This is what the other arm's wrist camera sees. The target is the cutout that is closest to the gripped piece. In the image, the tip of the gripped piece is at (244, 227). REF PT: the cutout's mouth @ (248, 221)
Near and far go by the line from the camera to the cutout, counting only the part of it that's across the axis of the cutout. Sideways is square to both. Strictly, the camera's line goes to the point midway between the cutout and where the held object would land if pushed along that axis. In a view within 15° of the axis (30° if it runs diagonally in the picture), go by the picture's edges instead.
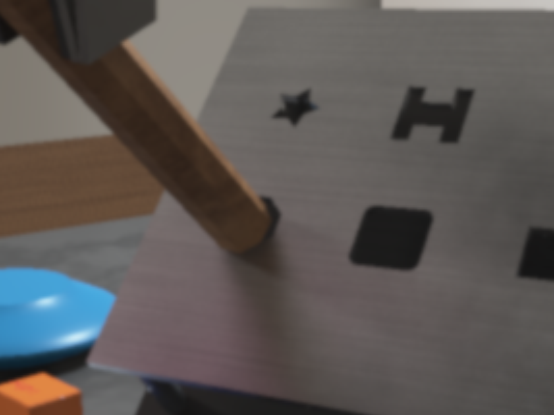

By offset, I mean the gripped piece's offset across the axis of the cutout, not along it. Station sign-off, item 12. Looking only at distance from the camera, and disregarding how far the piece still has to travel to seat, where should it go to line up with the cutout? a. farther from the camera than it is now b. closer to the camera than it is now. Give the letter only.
a

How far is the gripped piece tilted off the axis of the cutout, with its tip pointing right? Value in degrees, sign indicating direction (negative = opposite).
8

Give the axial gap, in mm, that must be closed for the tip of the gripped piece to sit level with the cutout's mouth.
0.8 mm

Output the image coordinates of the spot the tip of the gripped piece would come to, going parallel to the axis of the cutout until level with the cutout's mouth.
(245, 230)
